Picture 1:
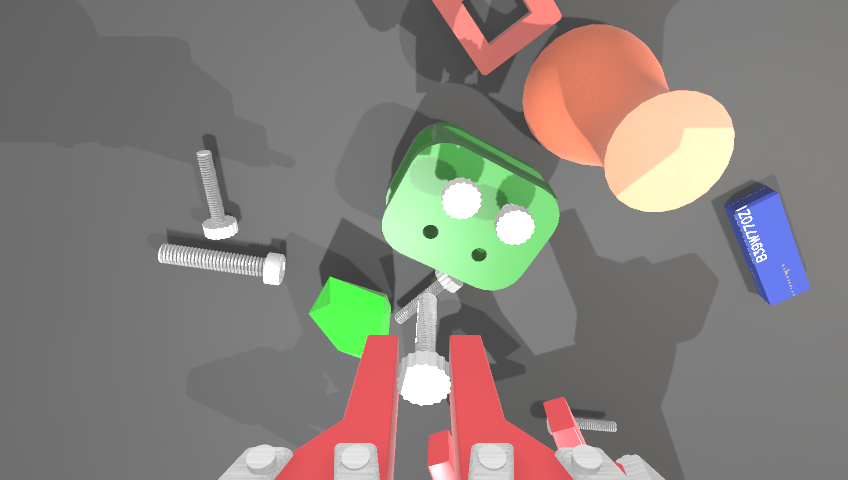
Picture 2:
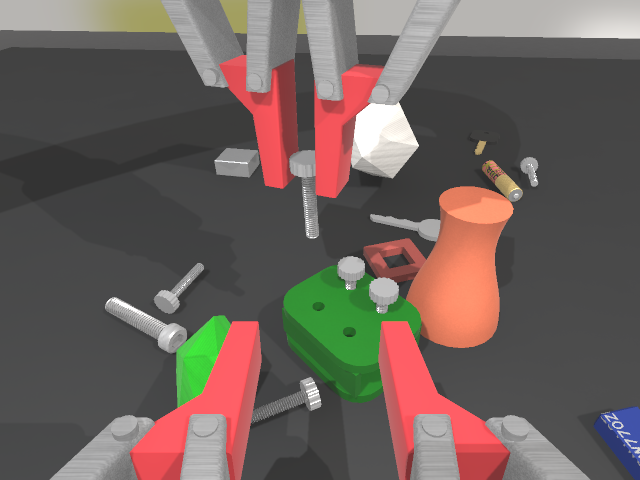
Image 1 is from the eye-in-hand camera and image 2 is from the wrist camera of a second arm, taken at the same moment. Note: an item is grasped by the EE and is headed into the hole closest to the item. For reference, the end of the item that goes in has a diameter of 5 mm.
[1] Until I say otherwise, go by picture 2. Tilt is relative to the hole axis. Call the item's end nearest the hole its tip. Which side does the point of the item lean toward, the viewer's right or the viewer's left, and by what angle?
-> The viewer's right, 1.7°
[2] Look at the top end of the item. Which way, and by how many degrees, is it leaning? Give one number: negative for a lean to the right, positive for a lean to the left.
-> +1.7°
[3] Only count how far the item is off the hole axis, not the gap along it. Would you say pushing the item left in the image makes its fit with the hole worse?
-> Yes
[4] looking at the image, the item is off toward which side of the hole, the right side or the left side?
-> the left side
